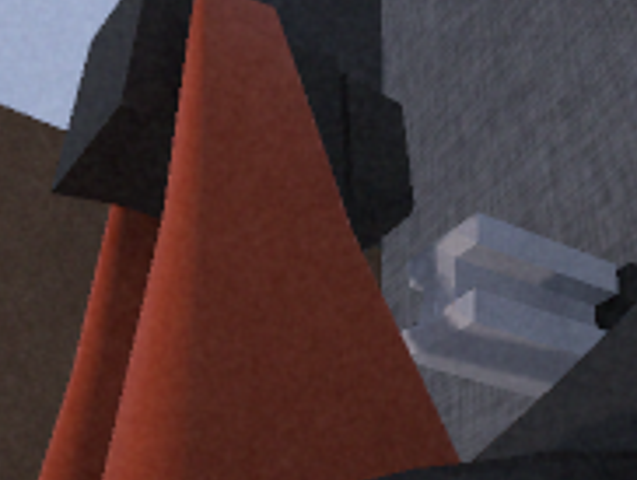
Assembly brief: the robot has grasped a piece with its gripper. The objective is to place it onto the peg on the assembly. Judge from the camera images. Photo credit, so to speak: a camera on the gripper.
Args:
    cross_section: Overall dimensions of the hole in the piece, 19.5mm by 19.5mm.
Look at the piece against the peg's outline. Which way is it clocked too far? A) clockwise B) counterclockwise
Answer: B

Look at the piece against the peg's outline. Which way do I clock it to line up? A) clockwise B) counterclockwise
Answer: A

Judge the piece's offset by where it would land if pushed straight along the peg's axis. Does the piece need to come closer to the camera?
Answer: Yes.

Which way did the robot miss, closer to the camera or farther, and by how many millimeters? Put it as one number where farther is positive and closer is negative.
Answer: +7.5 mm

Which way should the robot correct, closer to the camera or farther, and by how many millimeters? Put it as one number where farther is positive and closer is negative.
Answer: -7.5 mm

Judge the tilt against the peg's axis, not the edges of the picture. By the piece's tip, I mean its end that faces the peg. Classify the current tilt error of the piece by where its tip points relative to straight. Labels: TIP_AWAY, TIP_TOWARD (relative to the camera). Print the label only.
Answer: TIP_AWAY

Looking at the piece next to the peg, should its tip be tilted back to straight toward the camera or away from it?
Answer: Its tip should be tilted back toward the camera.

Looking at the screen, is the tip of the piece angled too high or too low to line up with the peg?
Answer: Too low

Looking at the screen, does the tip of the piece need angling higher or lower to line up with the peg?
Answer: Higher

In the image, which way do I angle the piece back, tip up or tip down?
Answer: Tip up

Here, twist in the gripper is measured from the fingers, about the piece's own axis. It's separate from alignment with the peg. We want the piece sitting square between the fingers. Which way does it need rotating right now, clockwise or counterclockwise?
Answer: It needs rotating counterclockwise, by 6°.

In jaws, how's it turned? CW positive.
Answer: +6°

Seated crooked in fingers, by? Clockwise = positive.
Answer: +6°

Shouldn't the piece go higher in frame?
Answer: No

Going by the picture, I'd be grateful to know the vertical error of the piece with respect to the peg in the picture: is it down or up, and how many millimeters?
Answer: Up, 9.0 mm

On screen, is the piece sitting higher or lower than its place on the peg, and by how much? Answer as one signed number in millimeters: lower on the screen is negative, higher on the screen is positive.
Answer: +9.0 mm
